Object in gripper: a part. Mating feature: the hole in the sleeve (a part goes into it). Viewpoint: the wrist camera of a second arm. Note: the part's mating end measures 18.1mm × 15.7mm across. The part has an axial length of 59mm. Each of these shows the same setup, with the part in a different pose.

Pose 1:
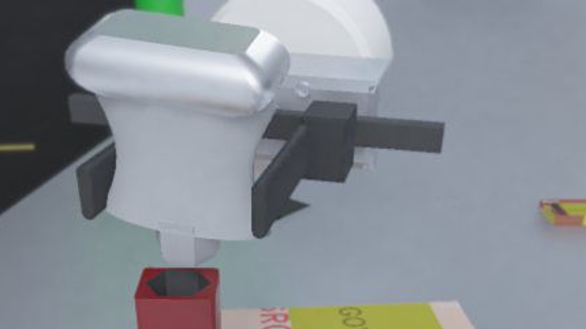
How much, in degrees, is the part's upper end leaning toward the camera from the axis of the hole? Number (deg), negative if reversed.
10
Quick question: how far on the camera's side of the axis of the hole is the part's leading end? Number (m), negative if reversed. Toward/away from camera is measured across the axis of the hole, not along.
-0.003
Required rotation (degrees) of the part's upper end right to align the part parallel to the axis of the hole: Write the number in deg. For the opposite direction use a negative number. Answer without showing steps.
-1
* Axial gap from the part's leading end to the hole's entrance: 0.008 m

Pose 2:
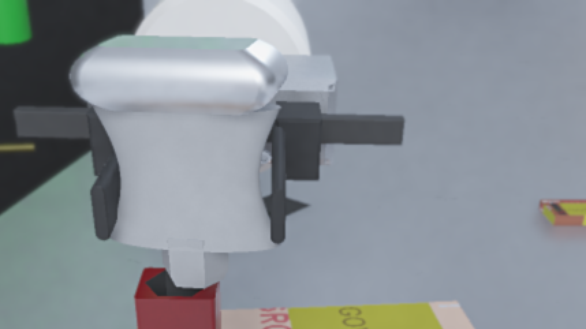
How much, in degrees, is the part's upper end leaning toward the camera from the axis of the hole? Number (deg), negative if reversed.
-2
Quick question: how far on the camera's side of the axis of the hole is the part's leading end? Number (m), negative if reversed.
0.004
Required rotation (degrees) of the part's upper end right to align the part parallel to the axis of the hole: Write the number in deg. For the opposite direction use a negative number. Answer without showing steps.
1
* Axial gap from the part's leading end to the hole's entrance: 0.003 m

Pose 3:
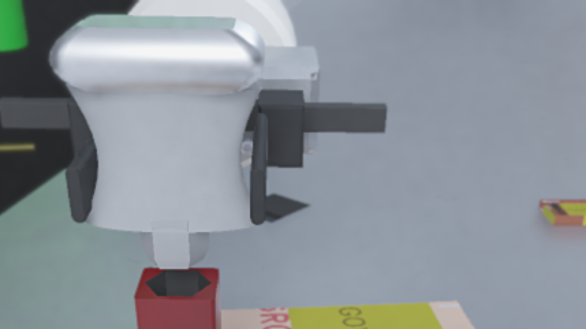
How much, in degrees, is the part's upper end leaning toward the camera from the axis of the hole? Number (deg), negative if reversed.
0
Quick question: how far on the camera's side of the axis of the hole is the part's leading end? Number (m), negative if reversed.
0.000
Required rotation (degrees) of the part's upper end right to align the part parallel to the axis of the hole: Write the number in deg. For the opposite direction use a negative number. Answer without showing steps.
0
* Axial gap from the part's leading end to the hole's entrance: 0.007 m

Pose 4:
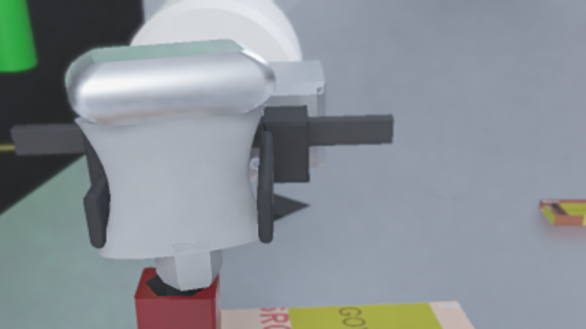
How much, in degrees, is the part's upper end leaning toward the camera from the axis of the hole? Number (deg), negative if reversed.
-1
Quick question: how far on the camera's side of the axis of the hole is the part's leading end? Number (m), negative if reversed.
0.001
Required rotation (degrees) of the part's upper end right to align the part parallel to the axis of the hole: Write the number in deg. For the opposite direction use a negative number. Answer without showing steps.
2
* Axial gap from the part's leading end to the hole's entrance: 0.001 m

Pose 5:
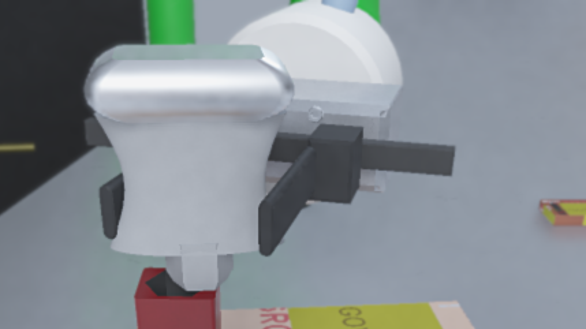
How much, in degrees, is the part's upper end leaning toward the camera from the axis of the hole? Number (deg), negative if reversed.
0
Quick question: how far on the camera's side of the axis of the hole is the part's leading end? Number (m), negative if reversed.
0.001
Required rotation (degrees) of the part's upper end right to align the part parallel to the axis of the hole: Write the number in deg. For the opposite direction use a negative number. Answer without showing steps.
0
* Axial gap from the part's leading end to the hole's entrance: 0.001 m

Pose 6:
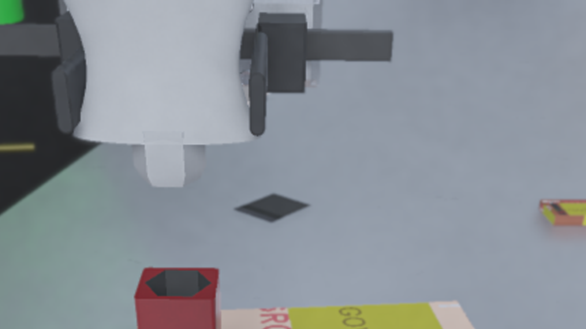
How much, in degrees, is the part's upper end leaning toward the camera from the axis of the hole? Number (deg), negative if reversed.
0
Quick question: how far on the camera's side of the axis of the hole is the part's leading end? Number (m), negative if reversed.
0.000
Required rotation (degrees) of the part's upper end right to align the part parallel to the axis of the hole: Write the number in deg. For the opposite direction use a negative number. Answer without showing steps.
0
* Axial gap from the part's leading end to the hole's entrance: 0.030 m

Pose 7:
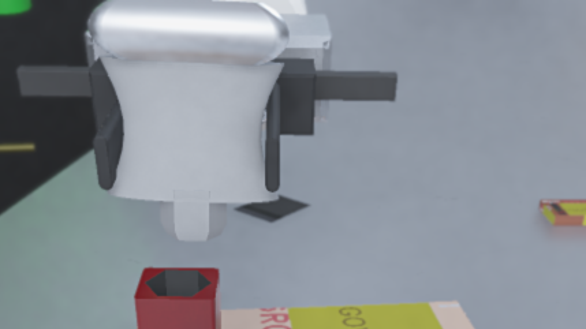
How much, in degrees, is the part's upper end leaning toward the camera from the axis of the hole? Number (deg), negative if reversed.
-7
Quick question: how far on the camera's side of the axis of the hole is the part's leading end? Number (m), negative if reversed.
-0.008
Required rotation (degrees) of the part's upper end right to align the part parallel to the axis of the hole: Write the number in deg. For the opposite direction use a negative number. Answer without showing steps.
-3
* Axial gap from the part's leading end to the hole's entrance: 0.011 m
